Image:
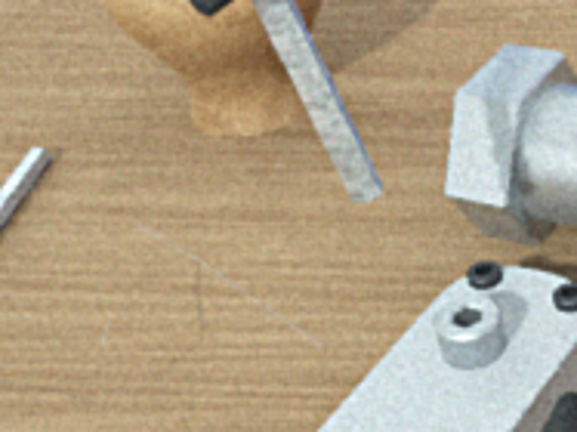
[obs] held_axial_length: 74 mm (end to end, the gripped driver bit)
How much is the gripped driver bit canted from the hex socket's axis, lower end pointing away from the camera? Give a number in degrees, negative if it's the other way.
-11
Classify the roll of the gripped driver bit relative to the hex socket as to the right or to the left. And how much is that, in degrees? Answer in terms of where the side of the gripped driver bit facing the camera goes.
Hard to tell from this view: probably between 8° left and 29° right. A closer look or another angle would help.
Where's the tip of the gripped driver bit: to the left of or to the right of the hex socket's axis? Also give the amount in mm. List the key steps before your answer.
Lower end at [369, 196], hex socket at [466, 315]
Gap along the axis ≈ 29.0 mm
Pushed straight in, it lands at [408, 347]
Its miss has a component of 63.9 px to the left
Scale that way ≈ 6.43 px/mm
Offset = 63.9 / 6.43 = 9.9 mm
=> left, 9.9 mm
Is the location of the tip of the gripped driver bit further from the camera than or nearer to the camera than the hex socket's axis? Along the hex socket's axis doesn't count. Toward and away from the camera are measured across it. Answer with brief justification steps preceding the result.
Lower end at [369, 196], hex socket at [466, 315]
Gap along the axis ≈ 29.0 mm
Pushed straight in, it lands at [408, 347]
Its miss has a component of 17.5 px nearer to the camera
Scale that way ≈ 4.04 px/mm
Offset = 17.5 / 4.04 = 4.3 mm
=> nearer
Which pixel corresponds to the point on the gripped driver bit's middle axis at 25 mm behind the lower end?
[291, 37]
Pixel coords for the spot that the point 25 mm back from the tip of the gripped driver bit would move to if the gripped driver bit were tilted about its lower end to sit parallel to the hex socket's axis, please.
[329, 39]
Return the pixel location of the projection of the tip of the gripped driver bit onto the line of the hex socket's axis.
[434, 165]
